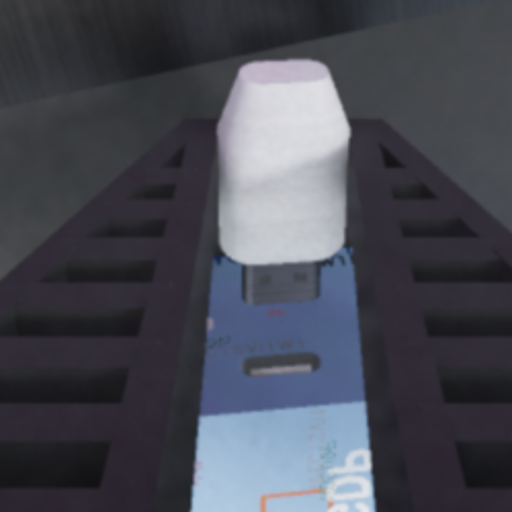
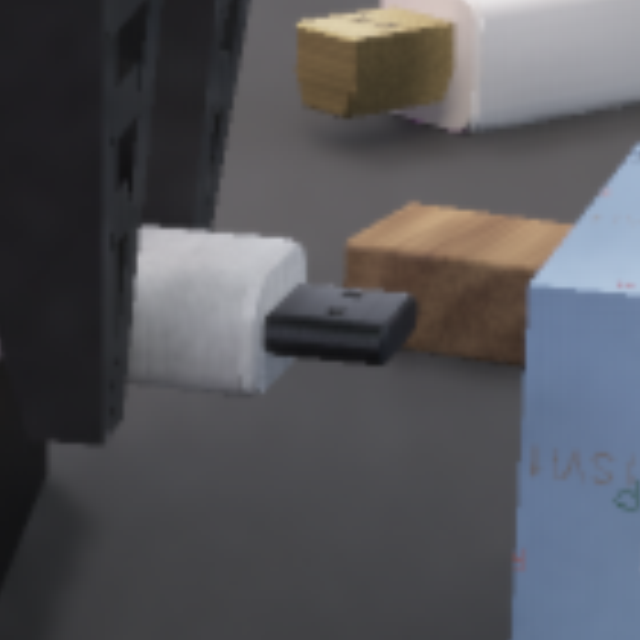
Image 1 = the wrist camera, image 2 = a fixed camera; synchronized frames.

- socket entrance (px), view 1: (281, 364)
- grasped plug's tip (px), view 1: (281, 296)
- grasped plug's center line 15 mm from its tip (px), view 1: (282, 175)
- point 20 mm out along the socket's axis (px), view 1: (281, 211)
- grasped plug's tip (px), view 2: (401, 330)
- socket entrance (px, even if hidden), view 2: (565, 346)
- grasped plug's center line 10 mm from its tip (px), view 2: (229, 313)
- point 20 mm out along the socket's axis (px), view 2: (216, 313)
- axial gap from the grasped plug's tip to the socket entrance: 9 mm
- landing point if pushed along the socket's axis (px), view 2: (565, 345)
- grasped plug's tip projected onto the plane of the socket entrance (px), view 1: (281, 364)

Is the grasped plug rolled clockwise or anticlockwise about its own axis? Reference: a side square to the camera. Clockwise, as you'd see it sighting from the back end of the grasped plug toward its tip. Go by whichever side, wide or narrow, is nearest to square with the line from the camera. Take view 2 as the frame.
clockwise

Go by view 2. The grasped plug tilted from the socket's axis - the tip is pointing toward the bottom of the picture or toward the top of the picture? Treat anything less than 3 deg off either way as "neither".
neither

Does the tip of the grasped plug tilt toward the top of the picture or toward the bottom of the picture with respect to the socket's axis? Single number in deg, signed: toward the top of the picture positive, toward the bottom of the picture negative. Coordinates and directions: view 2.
0

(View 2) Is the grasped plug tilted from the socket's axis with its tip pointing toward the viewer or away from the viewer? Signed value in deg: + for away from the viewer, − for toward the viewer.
-1

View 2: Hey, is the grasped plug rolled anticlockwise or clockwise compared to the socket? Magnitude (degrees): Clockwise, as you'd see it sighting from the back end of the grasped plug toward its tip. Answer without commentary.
0 deg

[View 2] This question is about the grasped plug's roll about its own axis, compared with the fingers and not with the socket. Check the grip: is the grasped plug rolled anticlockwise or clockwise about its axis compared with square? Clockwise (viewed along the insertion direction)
anticlockwise

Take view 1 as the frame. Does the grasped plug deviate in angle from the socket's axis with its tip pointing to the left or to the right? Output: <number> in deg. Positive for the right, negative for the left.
-1
